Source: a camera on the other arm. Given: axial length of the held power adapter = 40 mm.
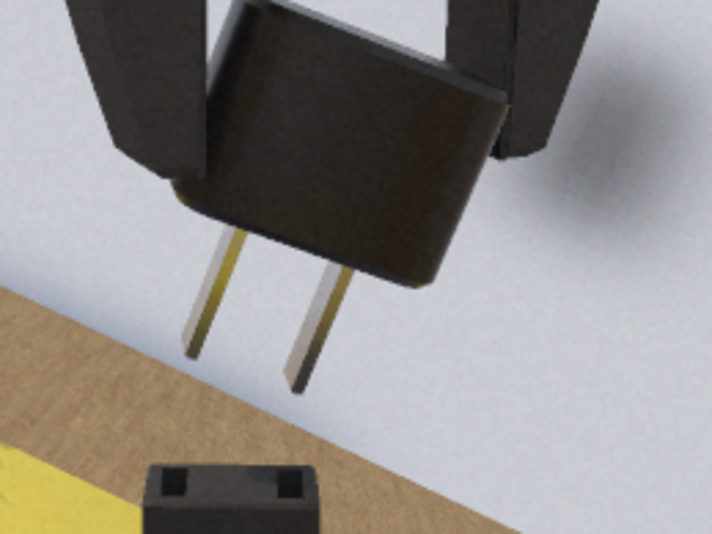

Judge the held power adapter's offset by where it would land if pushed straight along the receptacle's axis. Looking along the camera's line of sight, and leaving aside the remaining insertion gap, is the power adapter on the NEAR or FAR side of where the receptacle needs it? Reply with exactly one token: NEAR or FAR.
FAR
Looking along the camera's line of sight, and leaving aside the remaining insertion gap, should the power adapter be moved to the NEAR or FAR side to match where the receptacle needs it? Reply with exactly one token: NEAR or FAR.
NEAR
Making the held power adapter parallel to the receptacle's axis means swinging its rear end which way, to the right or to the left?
Left
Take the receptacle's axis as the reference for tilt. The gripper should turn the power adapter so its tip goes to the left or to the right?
So the tip goes to the right.
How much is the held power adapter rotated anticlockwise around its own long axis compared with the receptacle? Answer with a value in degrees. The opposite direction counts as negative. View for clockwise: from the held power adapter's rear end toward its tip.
7
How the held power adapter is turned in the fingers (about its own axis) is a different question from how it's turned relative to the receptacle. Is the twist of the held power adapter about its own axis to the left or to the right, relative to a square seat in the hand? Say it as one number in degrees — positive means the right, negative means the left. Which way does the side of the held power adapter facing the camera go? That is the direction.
-16
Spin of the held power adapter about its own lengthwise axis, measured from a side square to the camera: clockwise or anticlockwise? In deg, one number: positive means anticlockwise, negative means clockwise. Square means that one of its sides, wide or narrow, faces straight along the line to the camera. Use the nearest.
14
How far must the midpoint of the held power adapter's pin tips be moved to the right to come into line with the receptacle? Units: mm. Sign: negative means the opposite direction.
-1
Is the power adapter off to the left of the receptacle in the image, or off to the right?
It's off to the right.
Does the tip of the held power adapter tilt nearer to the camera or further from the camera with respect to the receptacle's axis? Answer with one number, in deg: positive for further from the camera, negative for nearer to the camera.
-1
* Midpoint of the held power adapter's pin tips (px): (240, 368)
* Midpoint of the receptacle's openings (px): (231, 483)
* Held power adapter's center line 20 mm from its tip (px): (305, 207)
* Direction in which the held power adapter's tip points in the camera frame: [-0.37, 0.91, 0.18]
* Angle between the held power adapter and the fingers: 20 degrees
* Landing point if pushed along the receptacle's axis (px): (238, 454)
